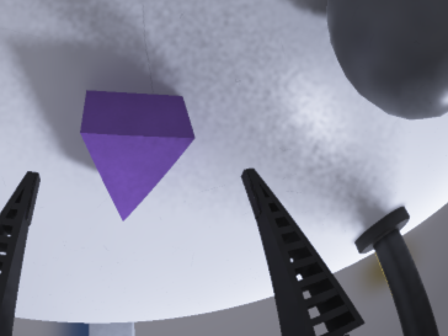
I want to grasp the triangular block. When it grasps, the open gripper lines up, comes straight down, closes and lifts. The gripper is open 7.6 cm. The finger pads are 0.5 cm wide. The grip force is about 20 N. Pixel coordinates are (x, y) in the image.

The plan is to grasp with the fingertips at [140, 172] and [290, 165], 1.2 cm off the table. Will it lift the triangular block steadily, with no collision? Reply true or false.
false
